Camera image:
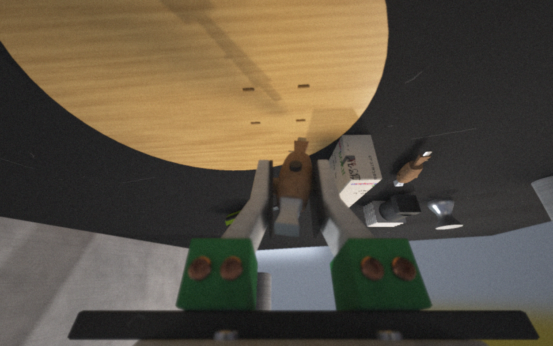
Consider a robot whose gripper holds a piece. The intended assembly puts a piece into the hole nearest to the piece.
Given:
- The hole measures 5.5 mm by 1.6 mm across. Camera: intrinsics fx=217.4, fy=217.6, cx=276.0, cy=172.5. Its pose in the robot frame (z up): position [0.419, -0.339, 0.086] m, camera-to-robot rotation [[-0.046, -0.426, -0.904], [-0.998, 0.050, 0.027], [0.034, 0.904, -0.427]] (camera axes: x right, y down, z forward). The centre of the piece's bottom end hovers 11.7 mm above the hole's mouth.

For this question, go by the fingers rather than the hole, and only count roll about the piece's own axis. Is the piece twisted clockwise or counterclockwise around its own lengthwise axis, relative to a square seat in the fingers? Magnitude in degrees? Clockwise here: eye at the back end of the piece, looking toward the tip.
Hard to tell from this view: probably between 14.0 degrees clockwise and 29.0 degrees counterclockwise. I'd look again from closer, or from another side.
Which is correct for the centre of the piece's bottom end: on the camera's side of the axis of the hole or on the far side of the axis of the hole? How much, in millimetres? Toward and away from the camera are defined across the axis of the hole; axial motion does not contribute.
0 mm
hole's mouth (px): (300, 120)
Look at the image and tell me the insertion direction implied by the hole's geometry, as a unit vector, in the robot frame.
[0.00, 0.00, -1.00]
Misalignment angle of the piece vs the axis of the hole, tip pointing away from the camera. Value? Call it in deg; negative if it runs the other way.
29.4
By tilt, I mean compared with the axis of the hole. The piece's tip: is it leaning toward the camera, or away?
away
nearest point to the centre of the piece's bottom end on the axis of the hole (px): (302, 137)
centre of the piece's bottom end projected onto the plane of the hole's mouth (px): (300, 120)
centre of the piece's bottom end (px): (302, 138)
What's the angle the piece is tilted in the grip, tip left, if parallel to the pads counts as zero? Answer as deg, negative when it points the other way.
-9.9
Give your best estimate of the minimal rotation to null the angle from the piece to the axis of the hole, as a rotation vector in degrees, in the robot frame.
[11, -28, 0]
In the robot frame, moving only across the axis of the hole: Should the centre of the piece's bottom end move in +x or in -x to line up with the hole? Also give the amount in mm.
0 mm
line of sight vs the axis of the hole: 51.7 degrees
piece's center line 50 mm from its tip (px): (291, 203)
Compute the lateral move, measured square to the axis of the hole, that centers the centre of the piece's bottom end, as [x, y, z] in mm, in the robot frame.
[0.1, 0.0, 0.0]
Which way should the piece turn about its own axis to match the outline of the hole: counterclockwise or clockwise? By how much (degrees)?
Can't tell exactly from this view: somewhere between 35.0 degrees clockwise and 8.0 degrees counterclockwise. I'd look again from closer, or from another side.
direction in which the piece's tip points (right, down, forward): [0.17, -0.59, 0.79]
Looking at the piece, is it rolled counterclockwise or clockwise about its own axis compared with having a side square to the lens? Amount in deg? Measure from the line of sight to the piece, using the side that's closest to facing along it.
Hard to tell from this view: probably between 20.0 degrees clockwise and 23.0 degrees counterclockwise. I'd look again from closer, or from another side.
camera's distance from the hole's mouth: 12.6 cm
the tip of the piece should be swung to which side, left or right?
left
